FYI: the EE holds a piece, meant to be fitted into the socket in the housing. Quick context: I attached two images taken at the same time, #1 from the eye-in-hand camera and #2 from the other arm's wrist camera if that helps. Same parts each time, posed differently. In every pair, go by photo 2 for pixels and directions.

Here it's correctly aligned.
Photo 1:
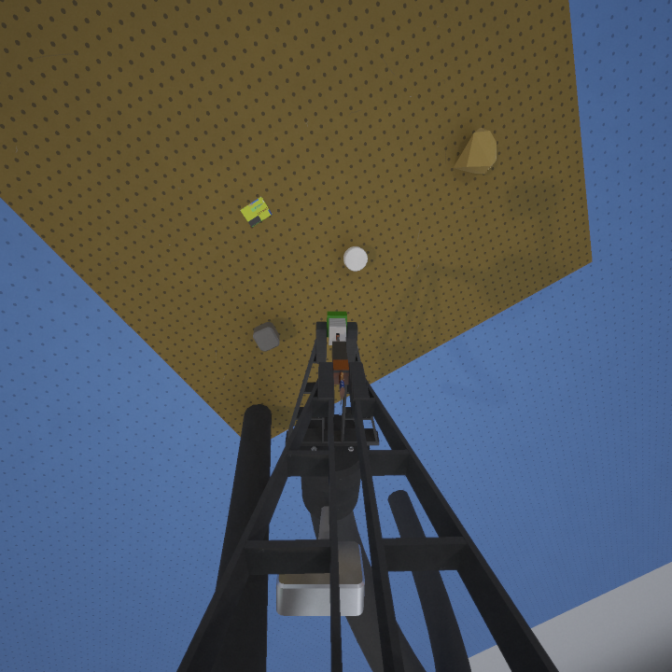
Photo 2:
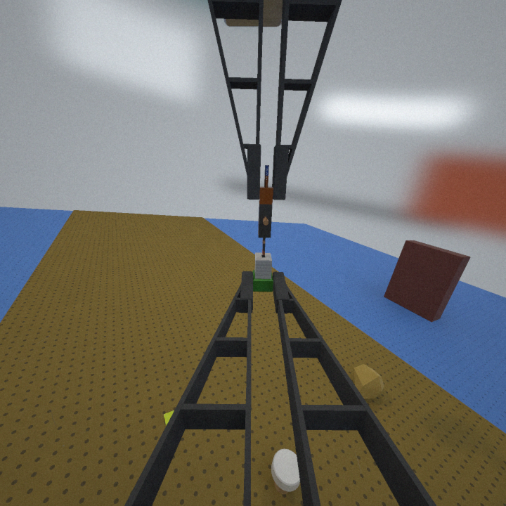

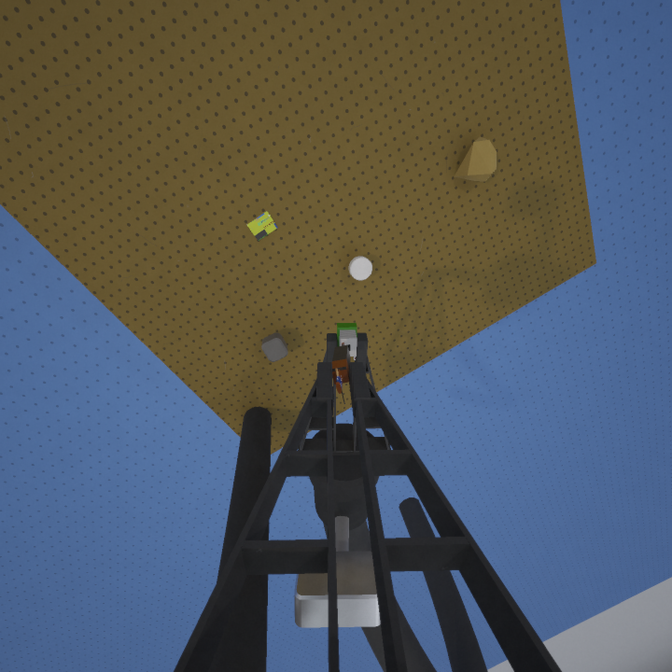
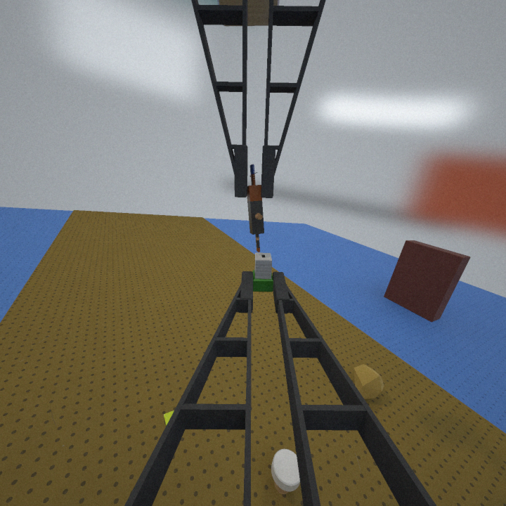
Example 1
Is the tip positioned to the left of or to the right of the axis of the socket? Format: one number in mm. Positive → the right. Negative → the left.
-4
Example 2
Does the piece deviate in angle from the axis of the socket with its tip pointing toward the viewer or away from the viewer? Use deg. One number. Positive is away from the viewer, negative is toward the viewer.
-7
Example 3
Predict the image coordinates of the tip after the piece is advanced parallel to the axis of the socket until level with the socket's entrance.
(258, 254)

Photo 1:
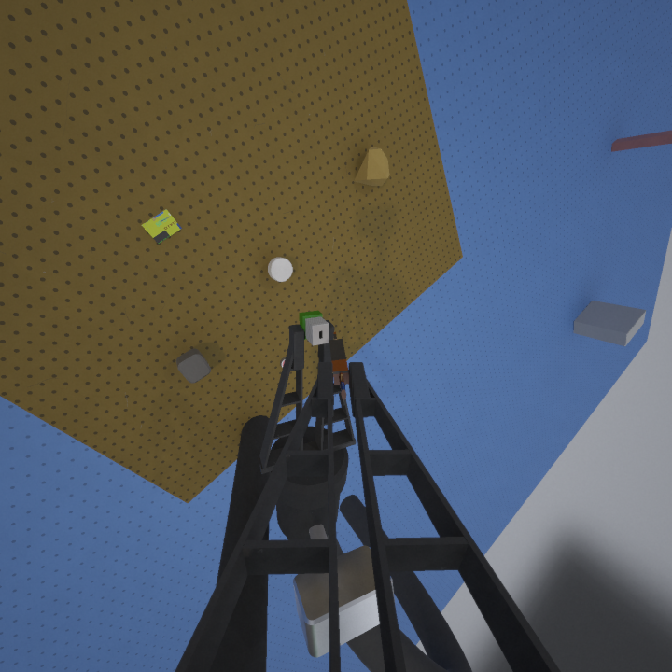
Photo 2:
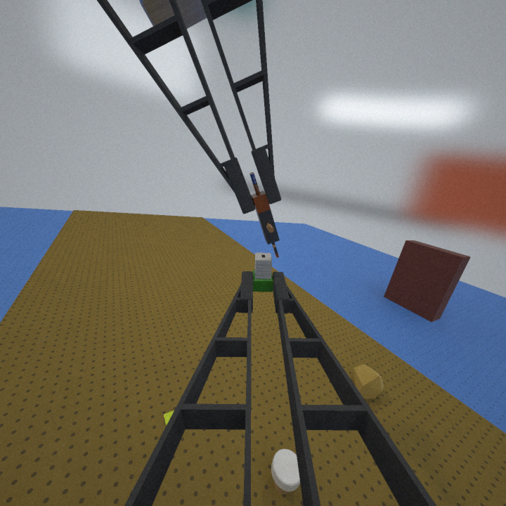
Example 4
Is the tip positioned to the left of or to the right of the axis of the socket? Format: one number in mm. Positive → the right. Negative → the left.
10
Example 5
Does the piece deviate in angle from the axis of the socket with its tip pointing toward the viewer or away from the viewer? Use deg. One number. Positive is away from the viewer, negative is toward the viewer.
10
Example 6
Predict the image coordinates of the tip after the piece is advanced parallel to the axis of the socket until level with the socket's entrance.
(277, 257)

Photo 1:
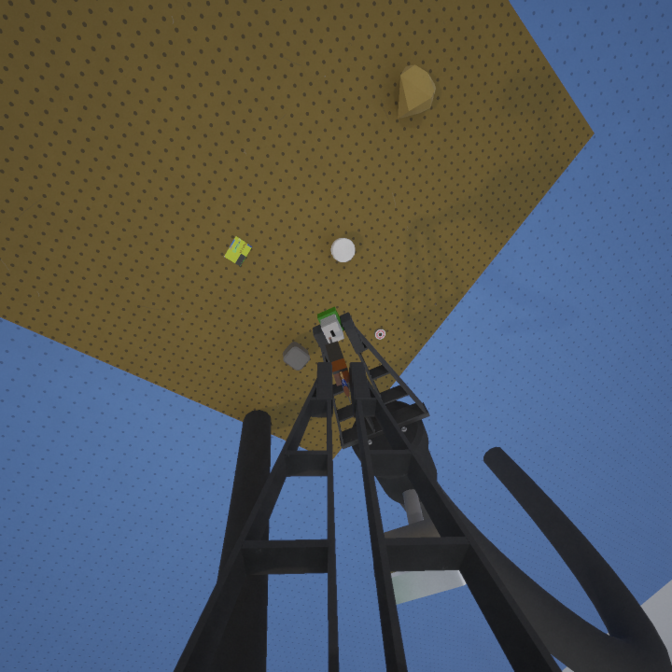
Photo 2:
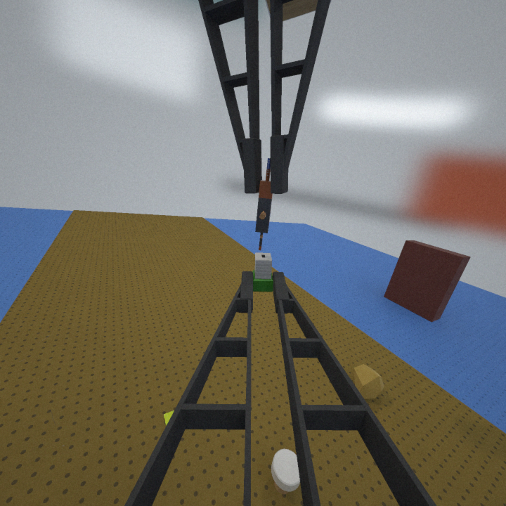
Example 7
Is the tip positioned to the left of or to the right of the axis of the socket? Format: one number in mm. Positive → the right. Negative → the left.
-2
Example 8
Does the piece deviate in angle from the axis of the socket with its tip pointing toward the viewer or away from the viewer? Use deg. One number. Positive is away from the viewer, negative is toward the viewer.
0
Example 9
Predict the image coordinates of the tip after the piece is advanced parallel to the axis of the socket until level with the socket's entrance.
(259, 256)

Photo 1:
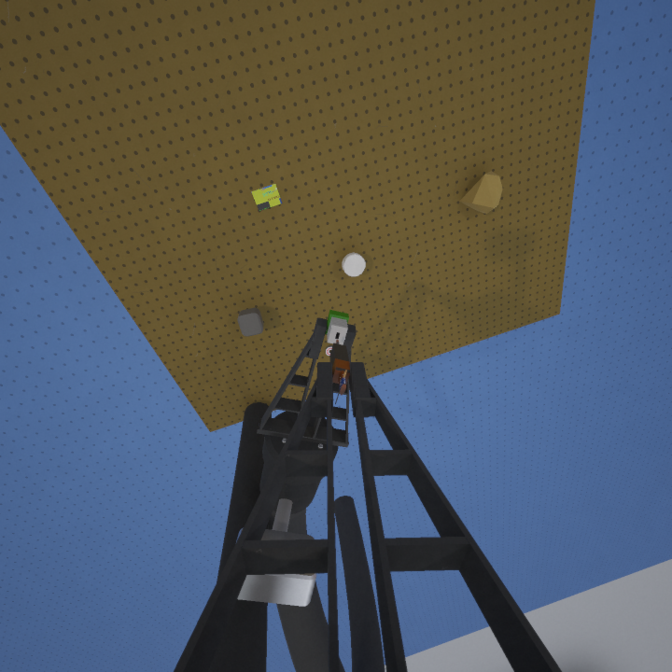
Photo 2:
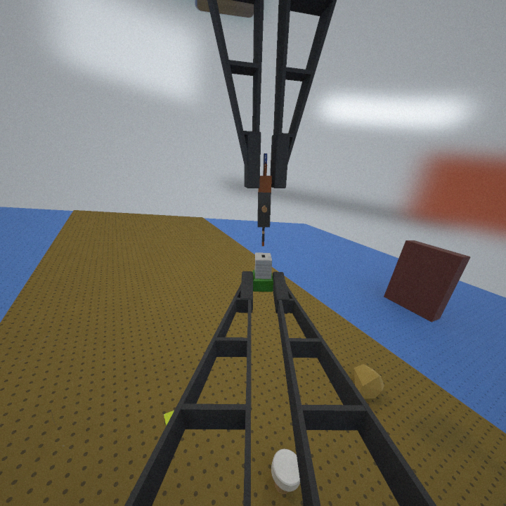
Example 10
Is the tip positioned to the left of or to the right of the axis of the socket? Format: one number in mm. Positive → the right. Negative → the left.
-1
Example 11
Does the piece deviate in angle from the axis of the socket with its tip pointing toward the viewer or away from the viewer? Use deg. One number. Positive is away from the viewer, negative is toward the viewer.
-6
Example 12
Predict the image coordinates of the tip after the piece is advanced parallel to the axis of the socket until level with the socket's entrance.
(262, 256)
